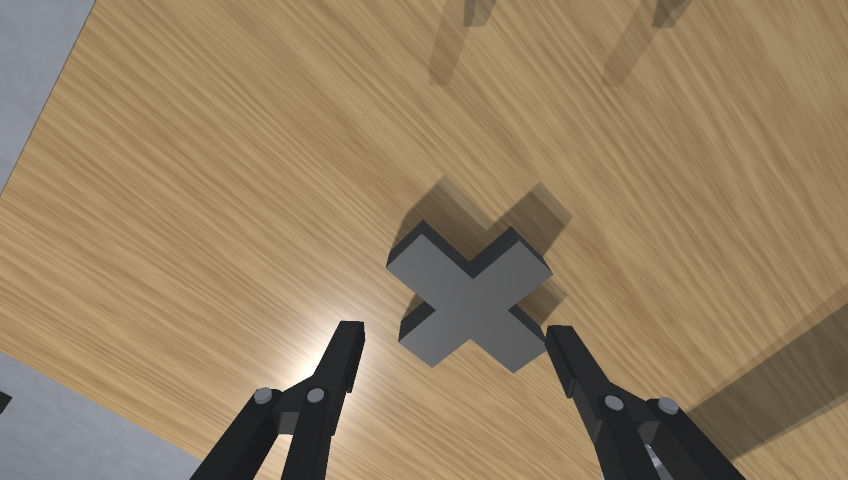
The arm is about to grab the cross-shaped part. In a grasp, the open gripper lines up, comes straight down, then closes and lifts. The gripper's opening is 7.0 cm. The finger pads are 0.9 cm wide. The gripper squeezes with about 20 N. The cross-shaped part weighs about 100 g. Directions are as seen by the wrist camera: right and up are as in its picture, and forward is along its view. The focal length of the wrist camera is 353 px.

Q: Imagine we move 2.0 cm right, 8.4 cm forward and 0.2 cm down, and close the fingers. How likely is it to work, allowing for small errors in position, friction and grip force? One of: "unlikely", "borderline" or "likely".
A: likely

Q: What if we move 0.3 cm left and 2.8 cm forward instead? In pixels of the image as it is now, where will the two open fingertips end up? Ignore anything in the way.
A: [367, 315] and [517, 318]

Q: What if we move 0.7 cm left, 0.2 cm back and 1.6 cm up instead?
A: [346, 290] and [529, 293]

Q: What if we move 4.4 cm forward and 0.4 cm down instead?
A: [379, 315] and [515, 318]

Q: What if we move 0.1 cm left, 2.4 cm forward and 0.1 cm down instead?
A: [370, 320] and [524, 323]

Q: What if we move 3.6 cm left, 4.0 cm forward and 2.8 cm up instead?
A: [307, 254] and [446, 257]

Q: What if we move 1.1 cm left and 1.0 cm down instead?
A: [336, 356] and [517, 360]

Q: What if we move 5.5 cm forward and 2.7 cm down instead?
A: [381, 353] and [510, 356]

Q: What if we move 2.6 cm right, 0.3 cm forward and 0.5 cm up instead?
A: [432, 315] and [610, 319]
